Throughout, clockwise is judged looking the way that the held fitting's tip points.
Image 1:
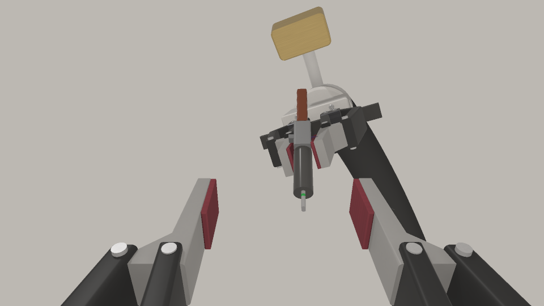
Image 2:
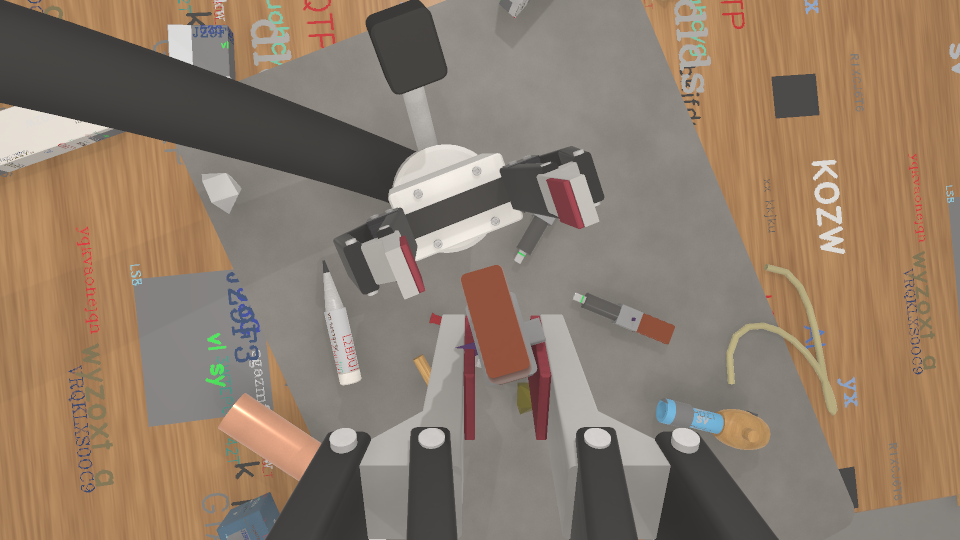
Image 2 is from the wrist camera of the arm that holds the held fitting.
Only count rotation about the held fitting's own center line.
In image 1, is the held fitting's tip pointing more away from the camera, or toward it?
Toward

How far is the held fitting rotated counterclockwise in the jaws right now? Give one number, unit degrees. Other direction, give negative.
16

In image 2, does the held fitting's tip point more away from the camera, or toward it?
Away
